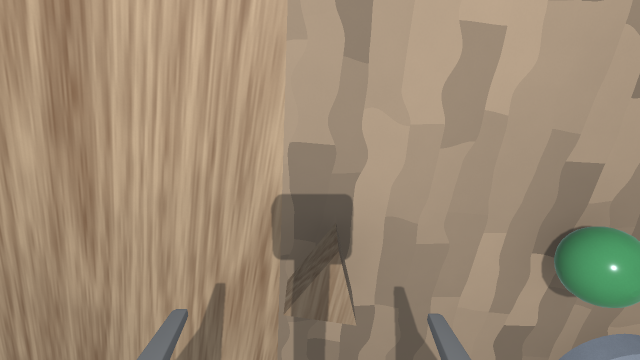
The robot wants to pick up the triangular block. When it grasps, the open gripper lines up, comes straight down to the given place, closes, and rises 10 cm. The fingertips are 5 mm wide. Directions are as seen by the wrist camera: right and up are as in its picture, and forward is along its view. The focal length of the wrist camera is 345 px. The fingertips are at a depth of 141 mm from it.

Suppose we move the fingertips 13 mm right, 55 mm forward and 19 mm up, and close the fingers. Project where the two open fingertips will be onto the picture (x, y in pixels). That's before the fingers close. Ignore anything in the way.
(248, 241) and (420, 245)

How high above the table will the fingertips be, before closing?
18 mm

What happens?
It's held firmly, and lifts cleanly.

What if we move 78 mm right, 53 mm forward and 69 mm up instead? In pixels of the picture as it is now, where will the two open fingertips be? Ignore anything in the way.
(363, 153) and (536, 158)

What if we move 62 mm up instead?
(187, 160) and (427, 167)

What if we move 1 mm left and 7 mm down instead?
(185, 330) and (425, 334)
